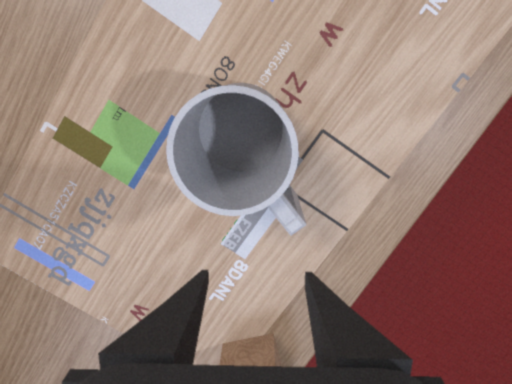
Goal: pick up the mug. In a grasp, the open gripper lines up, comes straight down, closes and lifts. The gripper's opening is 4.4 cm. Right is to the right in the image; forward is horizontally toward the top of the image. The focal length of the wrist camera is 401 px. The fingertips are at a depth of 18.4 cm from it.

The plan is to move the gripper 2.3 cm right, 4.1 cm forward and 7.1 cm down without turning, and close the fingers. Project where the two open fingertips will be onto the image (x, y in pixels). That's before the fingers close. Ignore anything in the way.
[258, 158] and [331, 160]

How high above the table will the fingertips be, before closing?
8.0 cm

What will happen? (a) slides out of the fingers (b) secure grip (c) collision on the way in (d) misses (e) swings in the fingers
b

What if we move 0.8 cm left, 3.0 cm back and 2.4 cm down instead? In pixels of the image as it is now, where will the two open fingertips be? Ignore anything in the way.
[201, 304] and [283, 306]

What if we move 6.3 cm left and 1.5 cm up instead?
[56, 292] and [160, 294]
